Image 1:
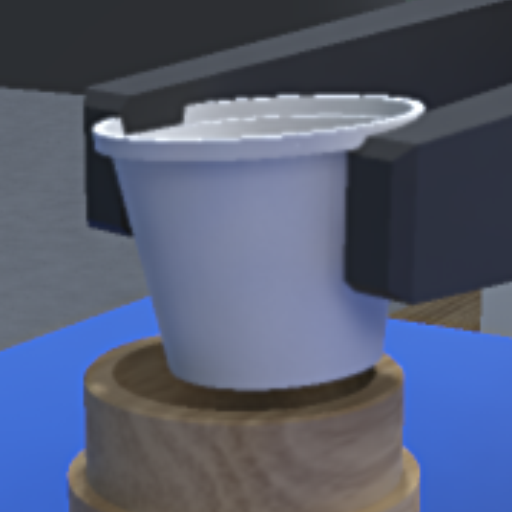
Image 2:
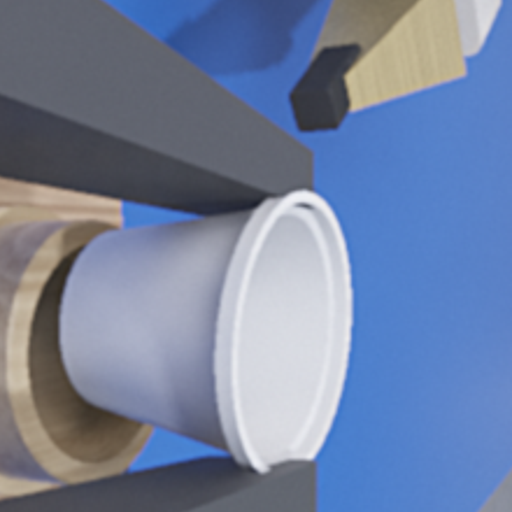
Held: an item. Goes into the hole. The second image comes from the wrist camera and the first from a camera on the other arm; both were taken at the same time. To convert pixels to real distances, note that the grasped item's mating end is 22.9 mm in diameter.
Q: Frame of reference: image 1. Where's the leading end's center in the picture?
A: [276, 358]
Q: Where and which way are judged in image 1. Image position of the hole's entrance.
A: [244, 369]
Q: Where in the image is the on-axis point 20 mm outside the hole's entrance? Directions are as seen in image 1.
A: [244, 189]
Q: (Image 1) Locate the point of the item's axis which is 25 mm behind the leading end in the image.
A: [259, 126]
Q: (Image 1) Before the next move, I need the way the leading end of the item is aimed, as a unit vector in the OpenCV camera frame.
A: [0.06, 0.97, 0.23]
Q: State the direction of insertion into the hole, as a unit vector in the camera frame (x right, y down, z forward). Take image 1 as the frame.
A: [-0.01, 0.97, 0.25]
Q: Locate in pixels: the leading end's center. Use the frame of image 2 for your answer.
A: [115, 319]
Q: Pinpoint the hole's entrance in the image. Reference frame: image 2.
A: [101, 353]
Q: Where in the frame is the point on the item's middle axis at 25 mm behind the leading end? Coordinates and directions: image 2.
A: [290, 336]
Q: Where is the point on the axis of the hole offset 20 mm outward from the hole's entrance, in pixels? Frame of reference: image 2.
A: [235, 358]
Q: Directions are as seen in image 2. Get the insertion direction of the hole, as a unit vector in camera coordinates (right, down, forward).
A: [-0.90, -0.03, 0.44]
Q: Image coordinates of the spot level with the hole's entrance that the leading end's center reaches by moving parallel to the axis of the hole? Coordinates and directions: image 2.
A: [101, 318]
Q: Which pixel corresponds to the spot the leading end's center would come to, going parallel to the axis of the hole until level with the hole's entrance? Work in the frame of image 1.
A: [276, 377]
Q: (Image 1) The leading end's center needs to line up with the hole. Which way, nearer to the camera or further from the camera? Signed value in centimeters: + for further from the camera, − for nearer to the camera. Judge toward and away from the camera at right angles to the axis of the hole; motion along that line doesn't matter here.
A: 0.29
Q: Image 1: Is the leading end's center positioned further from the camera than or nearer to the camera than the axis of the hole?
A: nearer
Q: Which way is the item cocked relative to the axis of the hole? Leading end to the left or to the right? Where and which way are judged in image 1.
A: right
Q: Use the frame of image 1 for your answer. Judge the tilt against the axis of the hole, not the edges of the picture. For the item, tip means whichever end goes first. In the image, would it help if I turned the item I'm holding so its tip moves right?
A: No
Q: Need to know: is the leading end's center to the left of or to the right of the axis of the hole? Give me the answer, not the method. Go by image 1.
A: right
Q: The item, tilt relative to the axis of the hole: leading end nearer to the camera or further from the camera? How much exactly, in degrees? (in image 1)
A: nearer, 1.3°
